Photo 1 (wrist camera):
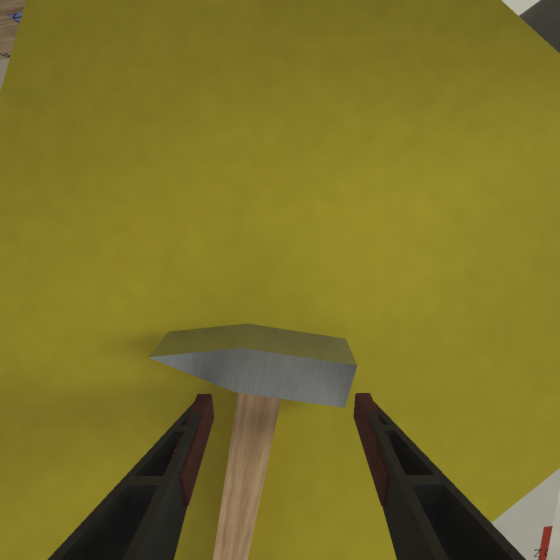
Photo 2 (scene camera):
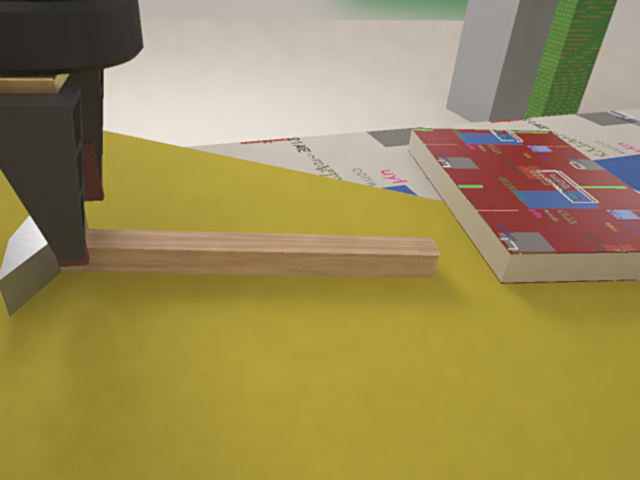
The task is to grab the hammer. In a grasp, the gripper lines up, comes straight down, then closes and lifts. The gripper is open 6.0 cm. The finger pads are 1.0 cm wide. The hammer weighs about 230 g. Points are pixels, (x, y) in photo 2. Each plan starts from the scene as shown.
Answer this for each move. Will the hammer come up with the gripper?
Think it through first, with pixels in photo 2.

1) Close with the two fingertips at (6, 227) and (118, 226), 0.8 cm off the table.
Way in: clear.
The fingers overlap it by 1.2 cm from their tips.
Width at the pads: 2.0 cm
Once gripped, the pads press on it head-on.
Weight: about 230 g
Center of mass: (76, 244), 2.5 cm horizontally from the middle of where it's gripped
The pads can hold that.
Answer: Yes

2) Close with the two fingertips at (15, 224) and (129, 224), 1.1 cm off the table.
Way in: clear.
The fingers overlap it by 0.9 cm from their tips.
Width at the pads: 2.0 cm
Once gripped, the pads press on it head-on.
Weight: about 230 g
Center of mass: (76, 244), 2.4 cm horizontally from the middle of where it's gripped
The pads can hold that.
Answer: Yes

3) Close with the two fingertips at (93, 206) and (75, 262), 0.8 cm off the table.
Way in: clear.
The fingers overlap it by 1.2 cm from their tips.
Width at the pads: 4.5 cm
Once gripped, the pads press on it about 5° from head-on.
Weight: about 230 g
Center of mass: (76, 244), 1.1 cm horizontally from the middle of where it's gripped
The pads can hold that.
Answer: Yes

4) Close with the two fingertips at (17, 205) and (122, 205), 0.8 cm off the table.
Way in: clear.
Between the pads: nothing. They close 0.6 cm to the side of it.
Answer: No

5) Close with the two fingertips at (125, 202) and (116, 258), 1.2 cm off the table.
Way in: clear.
The fingers overlap it by 0.3 cm from their tips.
Width at the pads: 1.8 cm
Once gripped, the pads press on it head-on.
Weight: about 230 g
Center of mass: (76, 244), 2.3 cm horizontally from the middle of where it's gripped
The pads can hold that.
Answer: Yes

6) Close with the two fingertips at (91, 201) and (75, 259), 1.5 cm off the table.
Way in: clear.
The fingers overlap it by 0.5 cm from their tips.
They meet a corner or a slope.
That's too steep for friction to hold.
Answer: No

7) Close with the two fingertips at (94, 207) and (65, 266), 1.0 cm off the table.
Way in: clear.
The fingers overlap it by 1.0 cm from their tips.
Width at the pads: 4.5 cm
Once gripped, the pads press on it about 5° from head-on.
Weight: about 230 g
Center of mass: (76, 244), 1.1 cm horizontally from the middle of where it's gripped
The pads can hold that.
Answer: Yes
